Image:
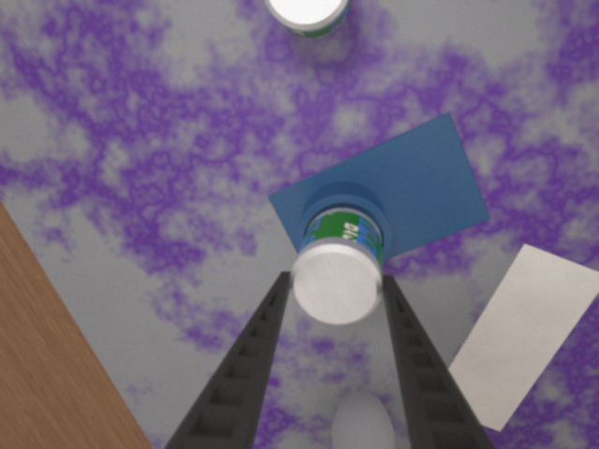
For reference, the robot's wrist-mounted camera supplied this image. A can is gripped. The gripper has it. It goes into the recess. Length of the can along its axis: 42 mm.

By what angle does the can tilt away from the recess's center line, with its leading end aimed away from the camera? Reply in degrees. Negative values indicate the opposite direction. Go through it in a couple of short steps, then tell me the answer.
Leading end at [343, 241]
30 mm back along its center line: [337, 273]
If it were straight, that would be at [343, 269]
The difference has a component of 4.1 px away from the camera
At about 2.33 px/mm, that's 4.1 / 2.33 = 1.8 mm
Its rear end leans asin(1.8 / 30) = 3° that way, so its leading end points towards the camera
Answer: -3

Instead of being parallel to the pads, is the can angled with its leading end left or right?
Right

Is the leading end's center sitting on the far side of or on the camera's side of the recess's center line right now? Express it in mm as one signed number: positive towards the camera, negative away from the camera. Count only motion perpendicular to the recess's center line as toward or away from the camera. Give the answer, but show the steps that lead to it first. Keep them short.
Leading end at [343, 241], recess at [343, 241]
Gap along the axis ≈ 5.0 mm
Pushed straight in, it lands at [343, 237]
Its miss has a component of 3.3 px towards the camera
Scale that way ≈ 1.99 px/mm
Offset = 3.3 / 1.99 = 1.7 mm
Answer: 1.7

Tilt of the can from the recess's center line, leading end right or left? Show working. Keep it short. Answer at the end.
Leading end at [343, 241]
30 mm back along its center line: [337, 273]
If it were straight, that would be at [343, 269]
The difference has a component of 6.5 px left
At about 2.57 px/mm, that's 6.5 / 2.57 = 2.5 mm
Its rear end leans asin(2.5 / 30) = 5° that way, so its leading end points right
Answer: Right

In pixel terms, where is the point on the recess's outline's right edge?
[383, 240]

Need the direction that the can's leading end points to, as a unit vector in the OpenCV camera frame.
[0.19, -0.37, 0.91]

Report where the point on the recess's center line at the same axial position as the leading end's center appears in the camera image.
[343, 245]
